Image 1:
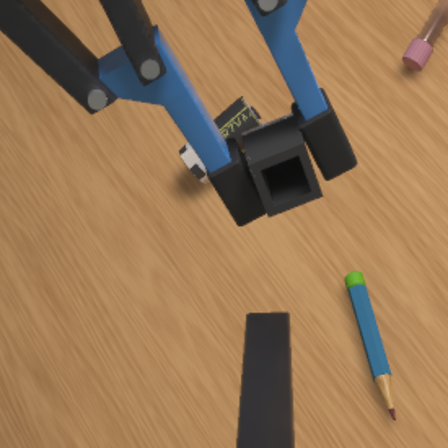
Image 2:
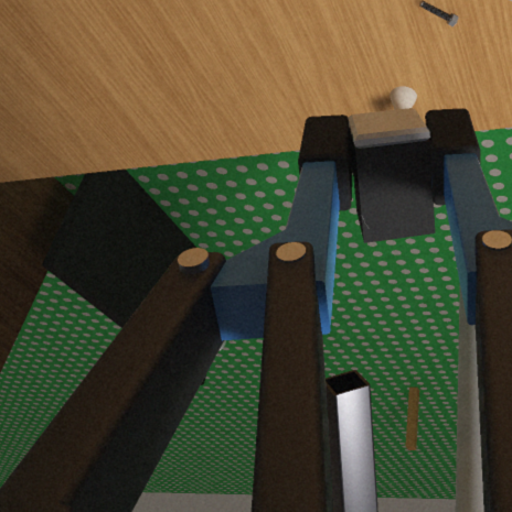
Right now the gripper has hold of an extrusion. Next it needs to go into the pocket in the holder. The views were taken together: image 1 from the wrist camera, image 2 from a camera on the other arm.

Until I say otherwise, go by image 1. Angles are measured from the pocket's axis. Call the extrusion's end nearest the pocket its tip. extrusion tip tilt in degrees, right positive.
4
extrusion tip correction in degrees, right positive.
-4
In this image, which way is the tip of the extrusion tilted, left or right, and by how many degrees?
Right, 4 degrees
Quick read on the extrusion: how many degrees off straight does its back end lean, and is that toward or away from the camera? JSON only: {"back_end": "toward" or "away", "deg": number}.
{"back_end": "toward", "deg": 11}
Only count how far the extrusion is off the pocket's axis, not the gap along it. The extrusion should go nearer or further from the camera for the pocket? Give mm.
Nearer, 13 mm.
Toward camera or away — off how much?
13 mm away from the camera.
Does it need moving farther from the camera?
No.
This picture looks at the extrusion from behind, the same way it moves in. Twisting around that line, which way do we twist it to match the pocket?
Counterclockwise.
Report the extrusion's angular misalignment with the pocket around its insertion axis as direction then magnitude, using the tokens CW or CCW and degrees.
CW 18
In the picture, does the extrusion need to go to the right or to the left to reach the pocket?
It needs to go to the right.
